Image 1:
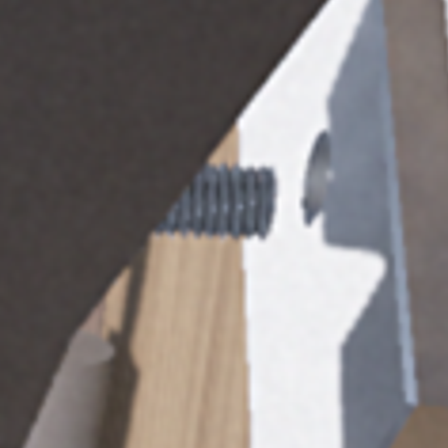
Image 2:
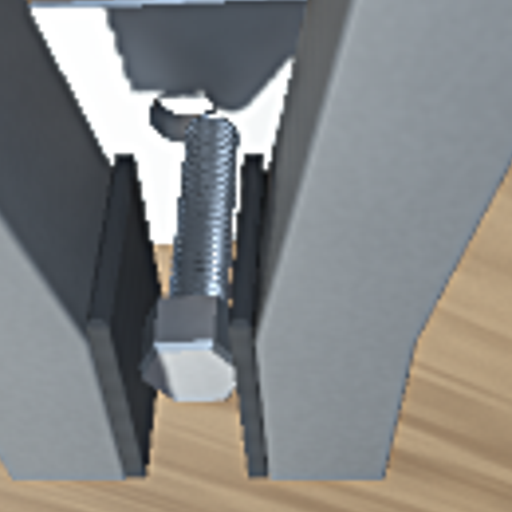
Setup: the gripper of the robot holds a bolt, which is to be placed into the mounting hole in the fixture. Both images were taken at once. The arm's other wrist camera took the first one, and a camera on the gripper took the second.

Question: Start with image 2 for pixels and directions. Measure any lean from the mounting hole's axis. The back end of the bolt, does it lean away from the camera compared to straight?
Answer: Yes
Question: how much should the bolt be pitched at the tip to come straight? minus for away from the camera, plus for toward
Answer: -4°
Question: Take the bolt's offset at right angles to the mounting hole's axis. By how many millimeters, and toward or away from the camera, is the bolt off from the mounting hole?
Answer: 1.5 mm toward the camera.
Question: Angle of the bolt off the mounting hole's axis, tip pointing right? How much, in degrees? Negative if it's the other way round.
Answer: -1
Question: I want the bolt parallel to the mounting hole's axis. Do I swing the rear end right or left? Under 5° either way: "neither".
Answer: neither
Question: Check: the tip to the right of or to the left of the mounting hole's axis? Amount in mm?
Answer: 2.8 mm right
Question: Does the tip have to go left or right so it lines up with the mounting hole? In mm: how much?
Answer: 2.8 mm left
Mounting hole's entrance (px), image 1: [315, 178]
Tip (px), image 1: [270, 203]
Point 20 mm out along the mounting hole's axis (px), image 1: [2, 151]
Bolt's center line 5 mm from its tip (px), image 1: [189, 200]
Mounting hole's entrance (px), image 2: [182, 118]
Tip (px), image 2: [212, 133]
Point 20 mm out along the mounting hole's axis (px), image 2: [161, 281]
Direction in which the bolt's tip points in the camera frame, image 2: [0.00, -0.85, 0.53]
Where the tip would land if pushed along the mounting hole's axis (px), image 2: [215, 109]
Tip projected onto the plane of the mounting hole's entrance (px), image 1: [321, 208]
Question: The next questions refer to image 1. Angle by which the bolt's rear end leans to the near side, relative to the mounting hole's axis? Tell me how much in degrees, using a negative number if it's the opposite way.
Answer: -3
